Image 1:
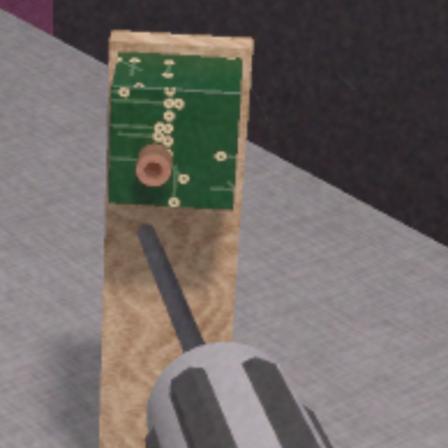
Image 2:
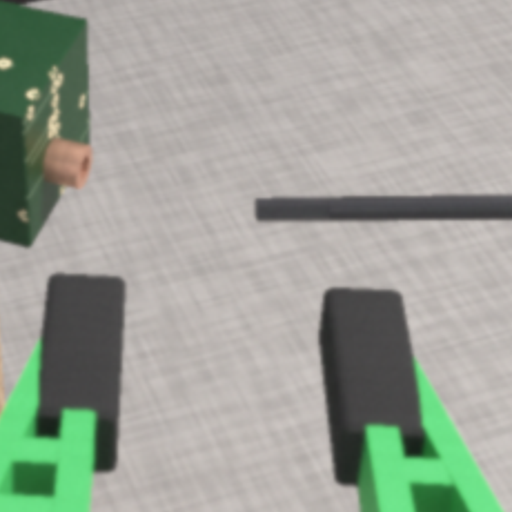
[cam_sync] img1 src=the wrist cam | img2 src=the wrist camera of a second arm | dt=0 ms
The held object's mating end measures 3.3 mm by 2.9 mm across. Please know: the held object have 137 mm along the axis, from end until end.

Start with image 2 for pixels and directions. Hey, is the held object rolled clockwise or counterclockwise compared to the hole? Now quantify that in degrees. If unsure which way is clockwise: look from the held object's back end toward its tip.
Unclear from this view: probably between 16° clockwise and 15° counterclockwise. A closer look or another angle would help.
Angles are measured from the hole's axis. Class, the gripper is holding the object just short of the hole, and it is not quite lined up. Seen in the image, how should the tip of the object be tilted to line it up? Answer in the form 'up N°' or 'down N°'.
up 14°
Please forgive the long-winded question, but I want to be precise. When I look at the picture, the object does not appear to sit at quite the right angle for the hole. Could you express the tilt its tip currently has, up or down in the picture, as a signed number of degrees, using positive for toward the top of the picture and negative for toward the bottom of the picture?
-14°
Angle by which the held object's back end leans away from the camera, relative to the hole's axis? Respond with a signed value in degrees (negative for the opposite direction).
1
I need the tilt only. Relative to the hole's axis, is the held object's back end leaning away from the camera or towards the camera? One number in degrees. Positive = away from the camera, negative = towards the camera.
1
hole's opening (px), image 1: (153, 170)
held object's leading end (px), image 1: (145, 231)
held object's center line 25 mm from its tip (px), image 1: (164, 277)
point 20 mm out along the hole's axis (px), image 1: (146, 217)
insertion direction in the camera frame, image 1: [0.05, -0.49, 0.87]
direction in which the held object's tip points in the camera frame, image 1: [-0.13, -0.34, 0.93]
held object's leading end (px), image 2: (256, 209)
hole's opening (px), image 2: (84, 167)
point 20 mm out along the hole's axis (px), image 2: (222, 200)
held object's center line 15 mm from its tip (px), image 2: (368, 208)
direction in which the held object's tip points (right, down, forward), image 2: [-0.97, 0.04, 0.26]
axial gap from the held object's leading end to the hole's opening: 25 mm
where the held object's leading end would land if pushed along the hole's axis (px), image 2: (84, 169)
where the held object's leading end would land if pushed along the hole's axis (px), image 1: (154, 172)
